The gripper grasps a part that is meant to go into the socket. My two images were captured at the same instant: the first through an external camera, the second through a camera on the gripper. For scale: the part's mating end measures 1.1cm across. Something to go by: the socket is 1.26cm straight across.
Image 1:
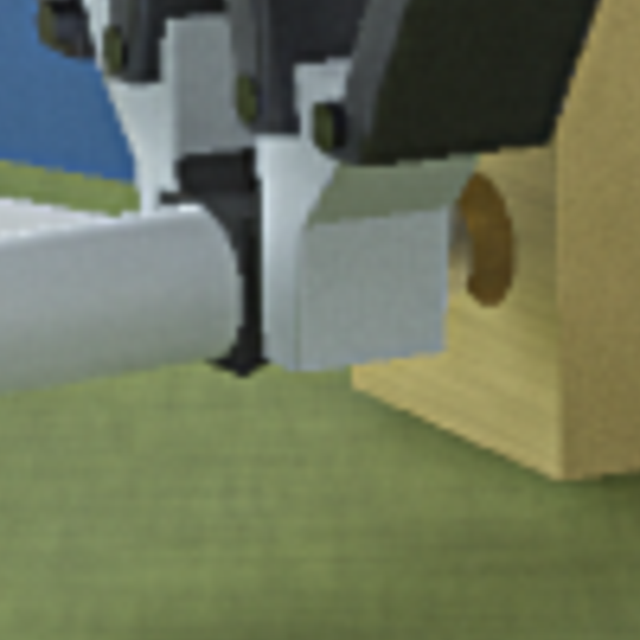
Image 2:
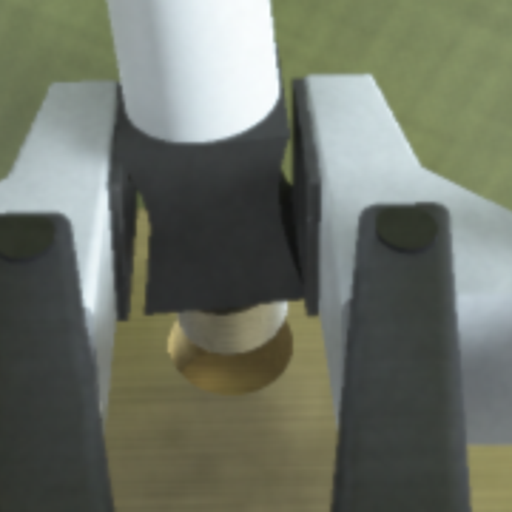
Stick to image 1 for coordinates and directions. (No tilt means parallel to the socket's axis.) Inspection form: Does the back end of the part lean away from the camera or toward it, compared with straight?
The back end leans 5° toward the camera.
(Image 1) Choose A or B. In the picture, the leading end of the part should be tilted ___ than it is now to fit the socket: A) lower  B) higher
A
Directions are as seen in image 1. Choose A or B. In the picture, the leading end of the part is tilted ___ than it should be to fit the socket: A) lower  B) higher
B
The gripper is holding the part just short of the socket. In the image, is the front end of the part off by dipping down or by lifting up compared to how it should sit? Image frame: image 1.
up
